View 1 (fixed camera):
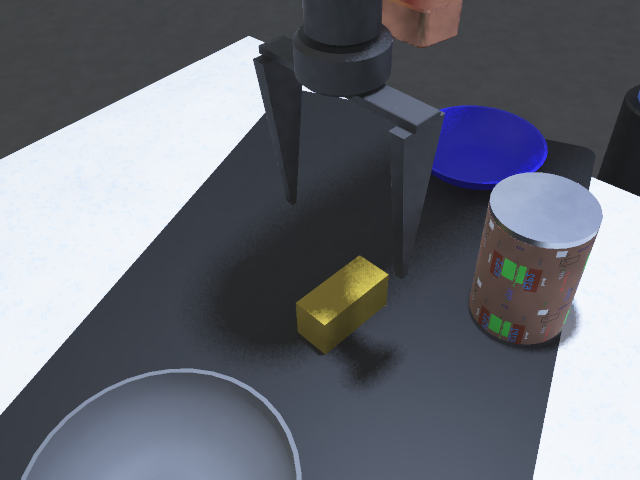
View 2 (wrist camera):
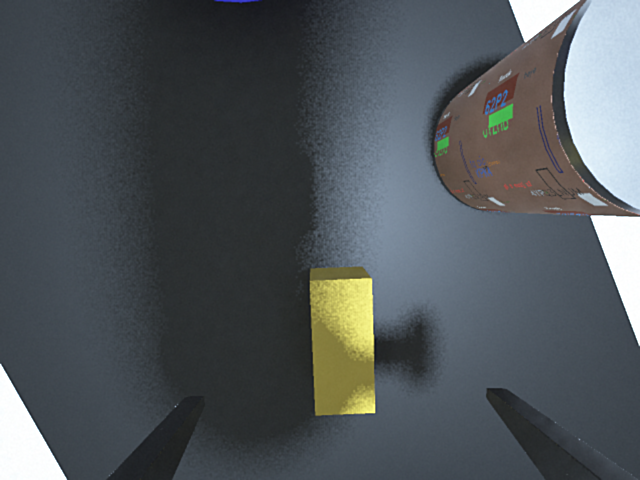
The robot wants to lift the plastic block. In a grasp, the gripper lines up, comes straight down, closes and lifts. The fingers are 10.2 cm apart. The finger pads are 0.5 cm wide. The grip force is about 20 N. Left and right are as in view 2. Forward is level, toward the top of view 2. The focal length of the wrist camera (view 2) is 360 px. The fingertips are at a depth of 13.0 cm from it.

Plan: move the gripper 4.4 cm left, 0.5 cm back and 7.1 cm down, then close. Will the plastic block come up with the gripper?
No

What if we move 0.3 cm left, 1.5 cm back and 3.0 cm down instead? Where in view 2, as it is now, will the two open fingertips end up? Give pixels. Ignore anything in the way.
(218, 395) and (446, 389)

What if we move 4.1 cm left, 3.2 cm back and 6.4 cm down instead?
(167, 393) and (354, 388)

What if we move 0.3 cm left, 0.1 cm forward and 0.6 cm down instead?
(201, 390) and (471, 383)
